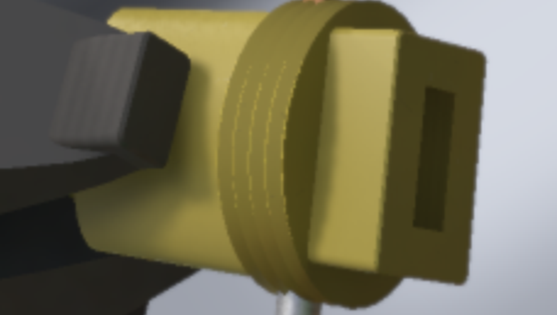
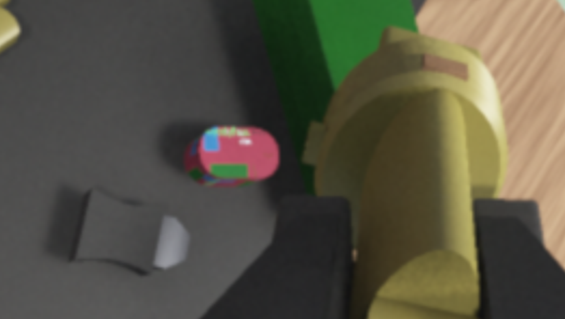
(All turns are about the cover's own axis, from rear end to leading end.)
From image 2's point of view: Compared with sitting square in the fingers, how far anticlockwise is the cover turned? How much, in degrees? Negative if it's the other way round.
-15

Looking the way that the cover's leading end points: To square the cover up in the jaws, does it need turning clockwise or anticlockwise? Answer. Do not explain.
Anticlockwise
